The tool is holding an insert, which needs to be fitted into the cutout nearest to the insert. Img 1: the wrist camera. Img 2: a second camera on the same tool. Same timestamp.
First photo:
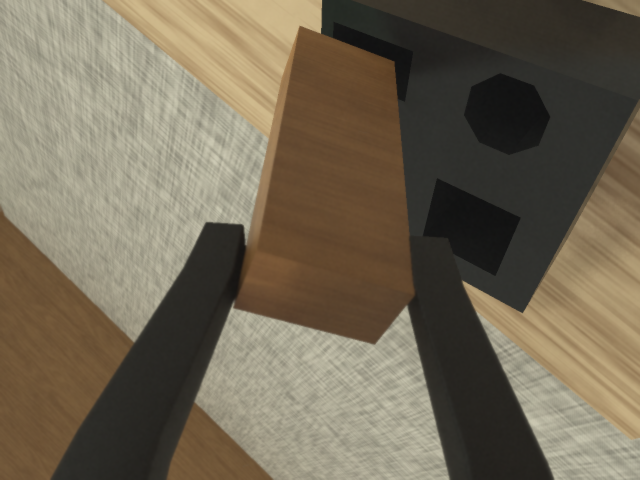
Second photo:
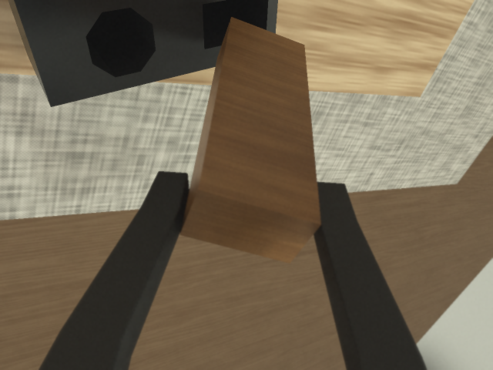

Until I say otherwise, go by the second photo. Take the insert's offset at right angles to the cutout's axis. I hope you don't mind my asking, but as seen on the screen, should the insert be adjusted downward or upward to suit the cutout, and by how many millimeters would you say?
Upward, 5.1 mm
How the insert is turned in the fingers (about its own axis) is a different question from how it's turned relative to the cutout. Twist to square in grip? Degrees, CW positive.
-18°
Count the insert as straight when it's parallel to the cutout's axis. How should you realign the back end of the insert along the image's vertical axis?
Tilt it up
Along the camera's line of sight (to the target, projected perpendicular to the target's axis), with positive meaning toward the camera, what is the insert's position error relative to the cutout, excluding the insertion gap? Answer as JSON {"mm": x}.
{"mm": -4.5}
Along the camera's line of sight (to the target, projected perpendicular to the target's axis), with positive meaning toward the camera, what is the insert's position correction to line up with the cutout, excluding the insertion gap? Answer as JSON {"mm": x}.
{"mm": 4.5}
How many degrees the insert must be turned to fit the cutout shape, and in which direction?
18° counterclockwise
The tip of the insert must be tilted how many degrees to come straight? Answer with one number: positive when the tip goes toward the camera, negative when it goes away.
+26°
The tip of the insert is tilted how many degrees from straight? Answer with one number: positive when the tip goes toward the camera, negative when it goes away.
-26°
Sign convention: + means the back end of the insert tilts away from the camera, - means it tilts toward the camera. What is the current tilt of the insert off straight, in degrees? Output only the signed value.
-26
